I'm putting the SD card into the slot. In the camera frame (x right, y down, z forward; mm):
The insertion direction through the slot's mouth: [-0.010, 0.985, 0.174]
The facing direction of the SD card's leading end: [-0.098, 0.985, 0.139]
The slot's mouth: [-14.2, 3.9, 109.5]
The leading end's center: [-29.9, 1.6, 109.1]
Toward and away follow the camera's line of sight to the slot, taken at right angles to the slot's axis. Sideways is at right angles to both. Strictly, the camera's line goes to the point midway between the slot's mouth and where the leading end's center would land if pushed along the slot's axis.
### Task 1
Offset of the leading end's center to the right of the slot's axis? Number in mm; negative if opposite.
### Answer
-15
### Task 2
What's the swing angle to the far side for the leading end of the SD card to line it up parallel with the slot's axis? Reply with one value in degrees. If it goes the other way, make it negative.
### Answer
1
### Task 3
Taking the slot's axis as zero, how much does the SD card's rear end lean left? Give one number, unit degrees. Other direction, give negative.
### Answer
-5
